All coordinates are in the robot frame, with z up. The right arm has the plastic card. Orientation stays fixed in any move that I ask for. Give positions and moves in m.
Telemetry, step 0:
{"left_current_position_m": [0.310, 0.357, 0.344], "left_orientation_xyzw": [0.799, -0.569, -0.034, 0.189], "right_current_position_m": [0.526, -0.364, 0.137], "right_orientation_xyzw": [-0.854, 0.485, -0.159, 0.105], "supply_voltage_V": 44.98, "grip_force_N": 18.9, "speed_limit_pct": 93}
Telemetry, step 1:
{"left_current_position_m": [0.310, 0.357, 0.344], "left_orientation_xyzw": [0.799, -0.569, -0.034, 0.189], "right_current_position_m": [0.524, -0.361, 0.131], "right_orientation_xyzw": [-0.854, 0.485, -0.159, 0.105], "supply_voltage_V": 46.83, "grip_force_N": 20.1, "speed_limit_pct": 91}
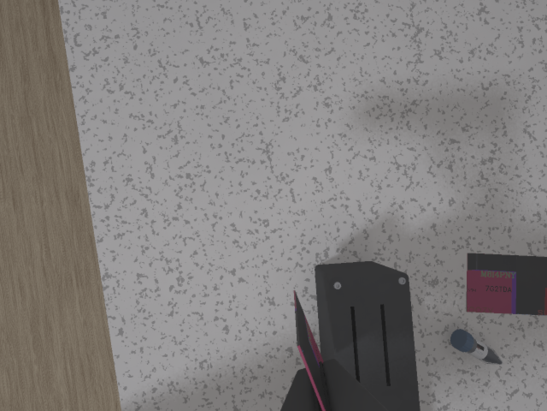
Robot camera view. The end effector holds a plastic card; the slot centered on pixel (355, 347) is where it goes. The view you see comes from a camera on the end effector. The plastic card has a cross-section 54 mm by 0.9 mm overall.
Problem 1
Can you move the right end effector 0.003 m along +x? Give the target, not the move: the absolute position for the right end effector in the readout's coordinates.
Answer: [0.527, -0.361, 0.131]
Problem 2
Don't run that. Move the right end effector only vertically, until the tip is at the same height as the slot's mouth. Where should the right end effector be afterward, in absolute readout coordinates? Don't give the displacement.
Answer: [0.524, -0.361, 0.117]
